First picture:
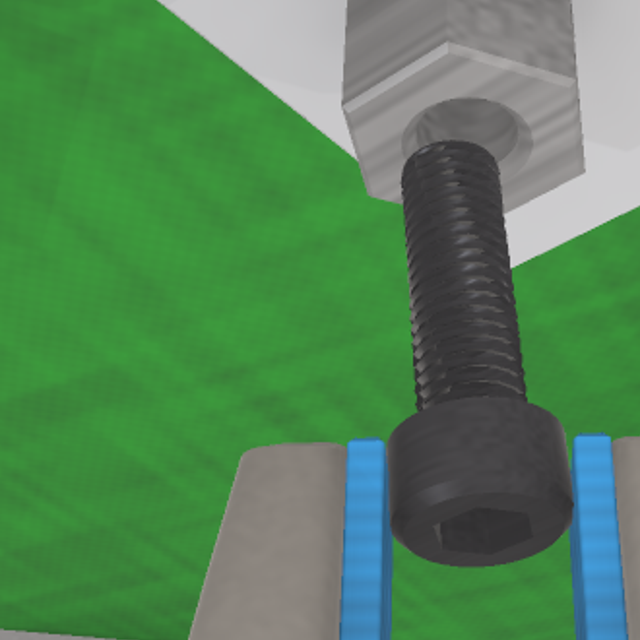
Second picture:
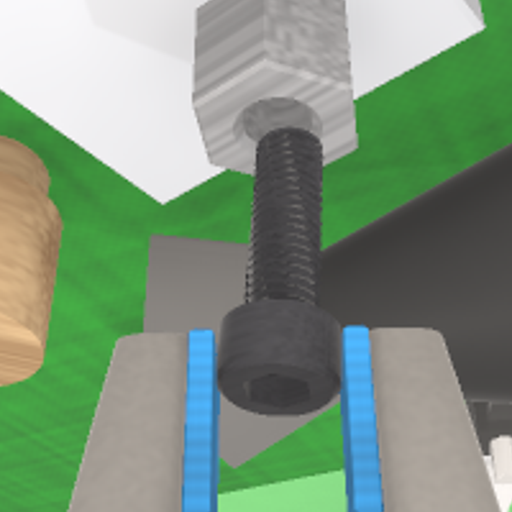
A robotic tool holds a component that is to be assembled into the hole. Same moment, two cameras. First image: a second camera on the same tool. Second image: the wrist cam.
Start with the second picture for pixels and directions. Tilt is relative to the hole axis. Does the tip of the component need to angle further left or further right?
Further left
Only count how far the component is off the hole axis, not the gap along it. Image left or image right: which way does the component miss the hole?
Image right
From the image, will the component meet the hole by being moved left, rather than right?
Yes
